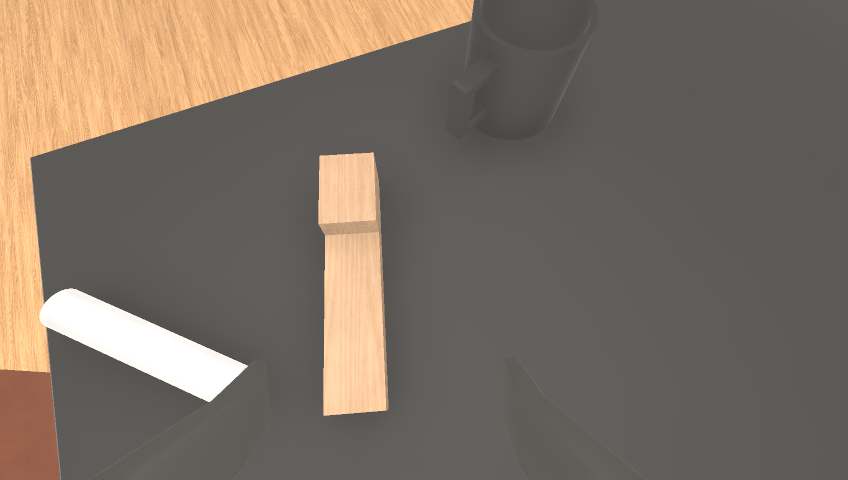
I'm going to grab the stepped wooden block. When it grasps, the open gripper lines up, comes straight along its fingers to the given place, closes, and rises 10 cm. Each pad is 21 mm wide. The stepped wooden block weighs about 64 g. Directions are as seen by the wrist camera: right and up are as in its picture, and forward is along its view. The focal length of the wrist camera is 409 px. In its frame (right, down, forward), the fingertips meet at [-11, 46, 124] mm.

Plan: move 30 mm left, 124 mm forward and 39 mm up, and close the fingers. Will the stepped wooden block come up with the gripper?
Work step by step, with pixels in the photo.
Open fingertips: [296, 252] and [414, 251]
Their height above the table: 11 mm
Way in: clear.
The fingers overlap it by 14 mm from their tips.
Width at the pads: 33 mm
Once gripped, the pads press on it head-on.
Weight: about 64 g
Center of mass: [353, 261]
The pads can hold that.
Answer: Yes.
